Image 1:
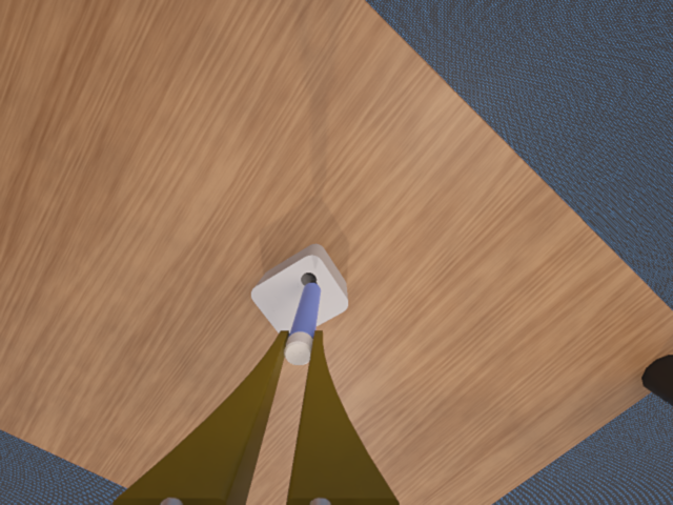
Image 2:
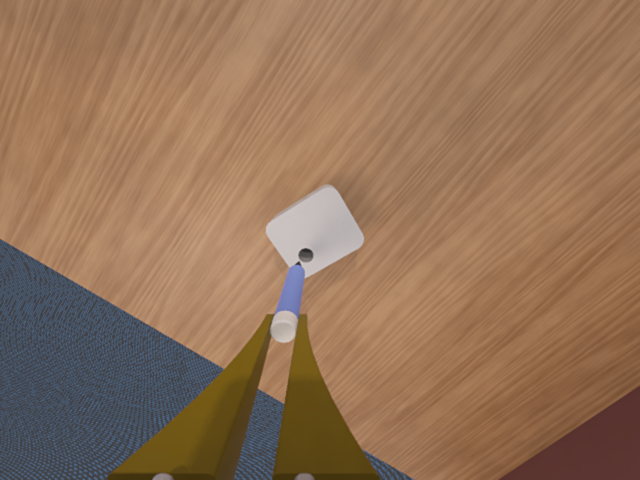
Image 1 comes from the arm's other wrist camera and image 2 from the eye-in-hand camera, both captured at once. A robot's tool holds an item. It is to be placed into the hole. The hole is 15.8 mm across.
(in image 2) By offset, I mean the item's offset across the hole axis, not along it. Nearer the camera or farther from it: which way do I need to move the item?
Nearer the camera.
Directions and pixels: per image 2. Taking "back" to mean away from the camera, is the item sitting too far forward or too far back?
too far back
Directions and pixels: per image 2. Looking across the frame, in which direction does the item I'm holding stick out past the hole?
To the left.
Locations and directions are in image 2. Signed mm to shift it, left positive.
-5.5 mm
